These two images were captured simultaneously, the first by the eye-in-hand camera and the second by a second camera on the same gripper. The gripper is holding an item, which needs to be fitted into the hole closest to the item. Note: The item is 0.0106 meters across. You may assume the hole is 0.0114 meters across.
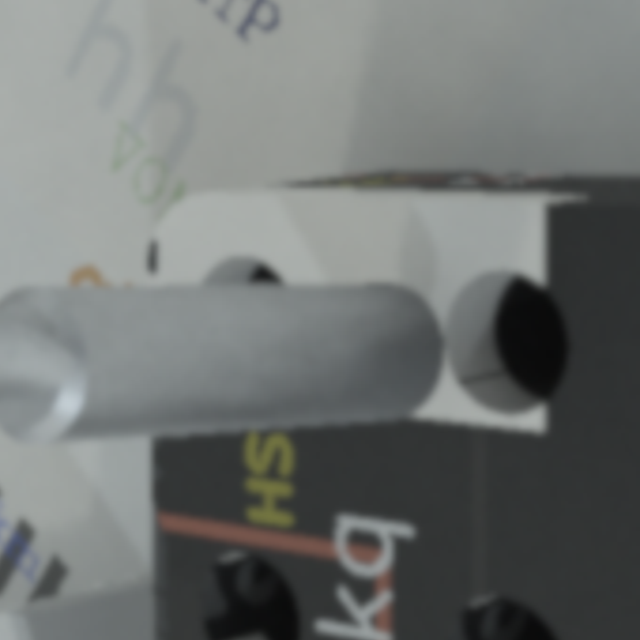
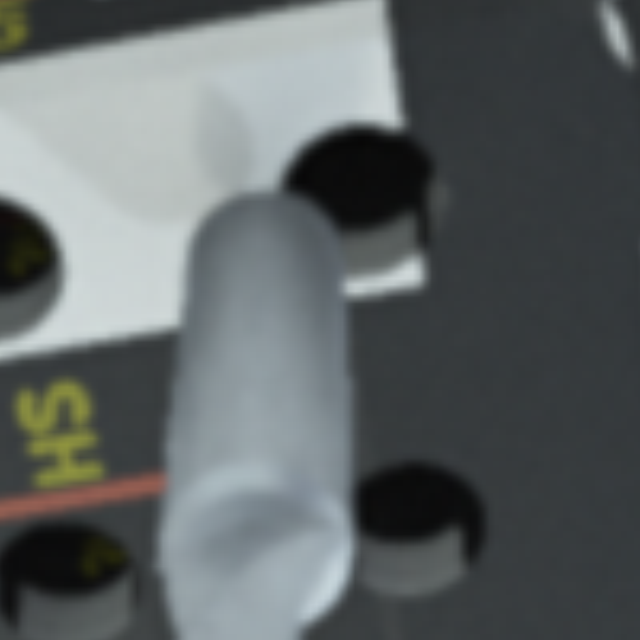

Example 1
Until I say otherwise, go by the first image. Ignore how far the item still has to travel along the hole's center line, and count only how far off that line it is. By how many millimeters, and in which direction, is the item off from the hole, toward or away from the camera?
6.6 mm away from the camera
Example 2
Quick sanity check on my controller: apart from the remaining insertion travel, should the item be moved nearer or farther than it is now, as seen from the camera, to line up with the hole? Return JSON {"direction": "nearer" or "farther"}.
{"direction": "nearer"}
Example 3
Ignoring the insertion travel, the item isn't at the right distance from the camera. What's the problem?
It's too far from the camera.
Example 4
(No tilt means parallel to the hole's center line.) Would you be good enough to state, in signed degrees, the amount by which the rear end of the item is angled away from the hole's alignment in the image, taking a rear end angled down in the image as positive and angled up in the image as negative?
-6°
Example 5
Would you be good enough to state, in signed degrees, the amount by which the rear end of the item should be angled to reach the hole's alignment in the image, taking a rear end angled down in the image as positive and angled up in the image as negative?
+6°
